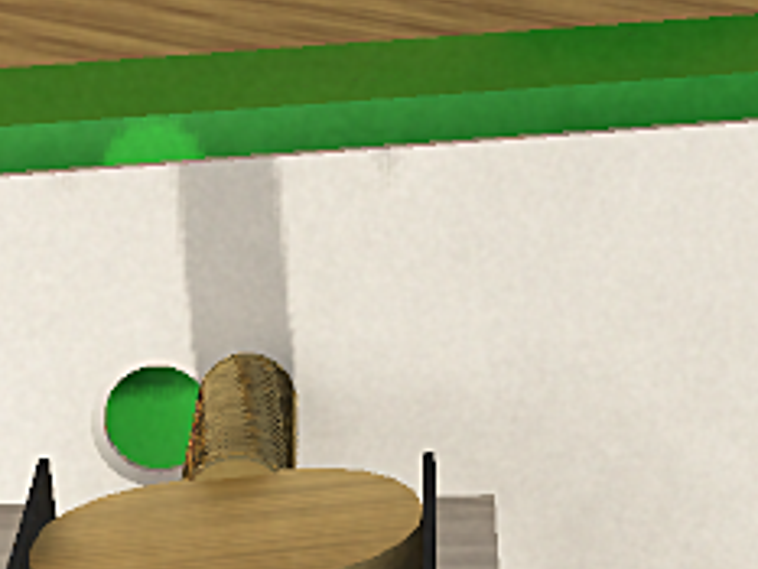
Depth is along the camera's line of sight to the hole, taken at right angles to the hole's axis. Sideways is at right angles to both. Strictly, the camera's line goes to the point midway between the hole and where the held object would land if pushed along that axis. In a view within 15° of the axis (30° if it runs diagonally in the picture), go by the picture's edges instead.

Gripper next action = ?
Swing the held thumb screw's rear end 4° left, pivoting on its tip. Move the held thumb screw 7.5 mm left and 5.4 mm away from the camera. Then slide it straight in.
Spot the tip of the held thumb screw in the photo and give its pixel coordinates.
[247, 400]
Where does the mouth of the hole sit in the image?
[156, 422]
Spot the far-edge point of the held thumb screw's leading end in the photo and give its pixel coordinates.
[229, 445]
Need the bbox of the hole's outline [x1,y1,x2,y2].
[101, 368, 210, 475]
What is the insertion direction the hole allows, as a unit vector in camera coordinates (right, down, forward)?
[-0.02, -0.04, 1.00]
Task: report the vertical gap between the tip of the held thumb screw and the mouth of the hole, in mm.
0.5 mm
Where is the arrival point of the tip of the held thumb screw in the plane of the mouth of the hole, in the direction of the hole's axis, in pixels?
[247, 398]
